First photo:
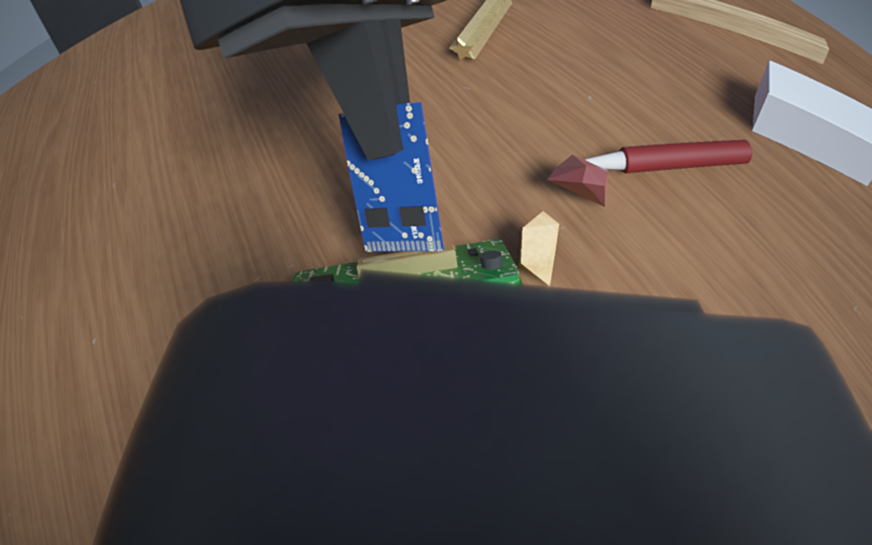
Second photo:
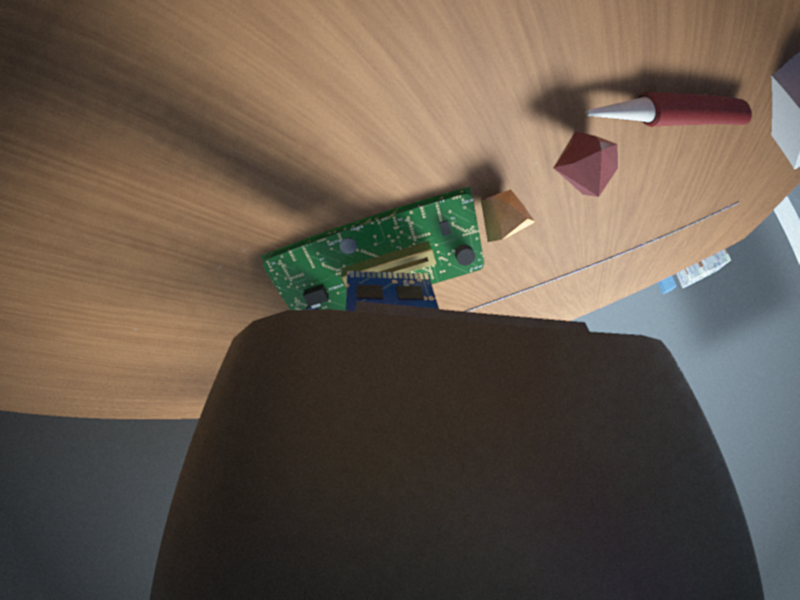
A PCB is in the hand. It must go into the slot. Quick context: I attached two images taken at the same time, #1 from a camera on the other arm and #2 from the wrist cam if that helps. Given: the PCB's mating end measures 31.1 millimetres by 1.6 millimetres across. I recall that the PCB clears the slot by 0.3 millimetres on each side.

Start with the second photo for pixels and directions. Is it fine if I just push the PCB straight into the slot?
Not yet. Roll the PCB 23 degrees counterclockwise, as seen from its back end. Then slide it straight in.
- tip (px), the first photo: [403, 250]
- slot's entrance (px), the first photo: [405, 254]
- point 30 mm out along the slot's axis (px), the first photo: [391, 176]
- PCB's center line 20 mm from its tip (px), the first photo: [394, 199]
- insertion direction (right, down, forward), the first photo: [0.14, 0.91, 0.40]
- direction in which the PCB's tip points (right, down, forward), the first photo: [0.15, 0.91, 0.40]
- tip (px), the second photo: [388, 273]
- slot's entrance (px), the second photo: [388, 271]
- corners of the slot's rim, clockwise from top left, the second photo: [348, 281], [427, 256], [429, 261], [350, 285]
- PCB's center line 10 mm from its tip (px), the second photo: [390, 289]
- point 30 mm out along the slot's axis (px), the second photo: [396, 323]
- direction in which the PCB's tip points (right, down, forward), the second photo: [-0.12, -0.61, 0.78]
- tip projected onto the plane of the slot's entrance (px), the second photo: [387, 271]
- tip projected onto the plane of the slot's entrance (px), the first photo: [404, 254]
